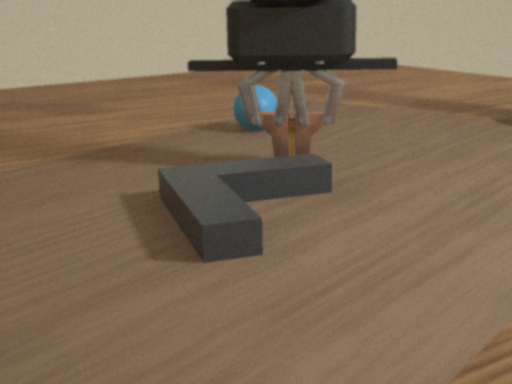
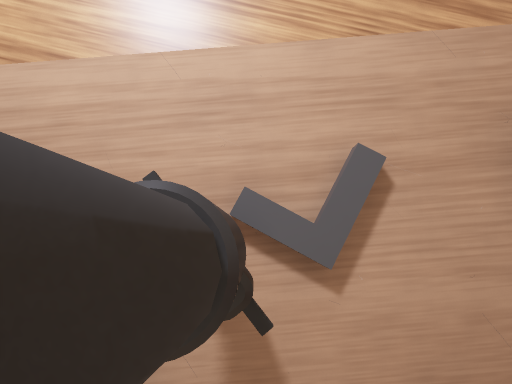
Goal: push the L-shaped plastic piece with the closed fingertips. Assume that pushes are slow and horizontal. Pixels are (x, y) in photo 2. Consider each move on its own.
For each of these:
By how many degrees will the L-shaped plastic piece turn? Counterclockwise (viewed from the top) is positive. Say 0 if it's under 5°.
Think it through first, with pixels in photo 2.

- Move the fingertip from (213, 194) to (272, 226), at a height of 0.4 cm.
Center of mass: (315, 211)
Looking along the push, its line passes 2.8 cm right of the center of mass.
Pushing on the right turns it counterclockwise.
Answer: 21

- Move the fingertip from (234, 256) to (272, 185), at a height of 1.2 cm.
Center of mass: (315, 211)
Looking along the push, its line passes 4.1 cm left of the center of mass.
Pushing on the left turns it clockwise.
Answer: -32

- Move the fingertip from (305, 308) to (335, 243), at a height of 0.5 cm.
Center of mass: (315, 211)
Looking along the push, its line passes 2.6 cm right of the center of mass.
Pushing on the right turns it counterclockwise.
Answer: 18

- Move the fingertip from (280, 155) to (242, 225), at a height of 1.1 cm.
Center of mass: (315, 211)
Looking along the push, its line passes 4.7 cm right of the center of mass.
Pushing on the right turns it counterclockwise.
Answer: 29
